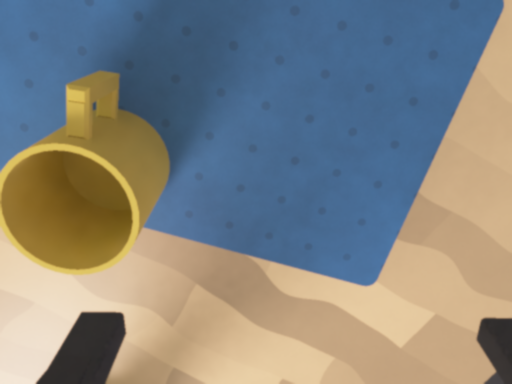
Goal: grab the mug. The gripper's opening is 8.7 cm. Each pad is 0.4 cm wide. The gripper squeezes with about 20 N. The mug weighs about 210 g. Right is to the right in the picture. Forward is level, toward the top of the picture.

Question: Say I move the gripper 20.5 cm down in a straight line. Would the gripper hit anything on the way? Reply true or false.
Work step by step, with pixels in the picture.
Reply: Path of the gripper's tip: (300, 325) to (278, 125)
Height above the table: 21.8 cm to 1.3 cm
Nothing is in the way.
Answer: false
